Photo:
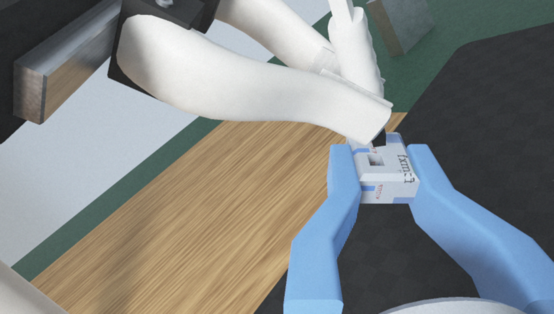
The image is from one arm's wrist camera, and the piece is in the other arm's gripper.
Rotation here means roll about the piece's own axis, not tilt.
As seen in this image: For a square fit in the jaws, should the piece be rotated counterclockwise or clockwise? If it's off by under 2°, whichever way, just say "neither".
Counterclockwise
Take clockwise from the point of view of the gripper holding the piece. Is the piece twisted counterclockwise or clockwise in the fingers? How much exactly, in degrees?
Clockwise, 9°
